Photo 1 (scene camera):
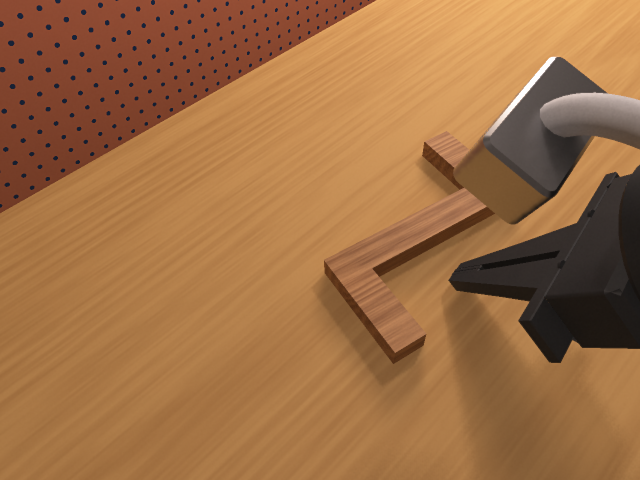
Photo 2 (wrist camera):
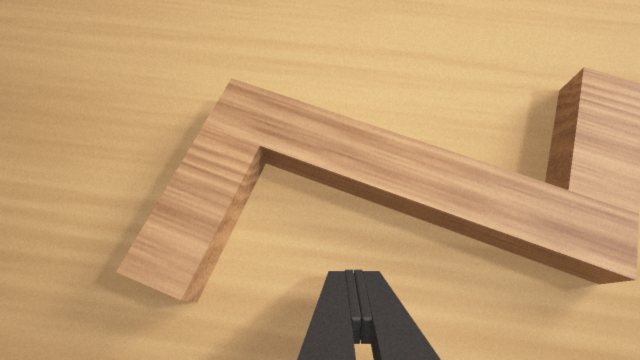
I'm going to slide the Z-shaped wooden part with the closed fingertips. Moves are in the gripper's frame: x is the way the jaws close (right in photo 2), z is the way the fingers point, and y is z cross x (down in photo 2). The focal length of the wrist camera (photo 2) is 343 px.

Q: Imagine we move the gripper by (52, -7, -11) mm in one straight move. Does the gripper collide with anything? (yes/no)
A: no
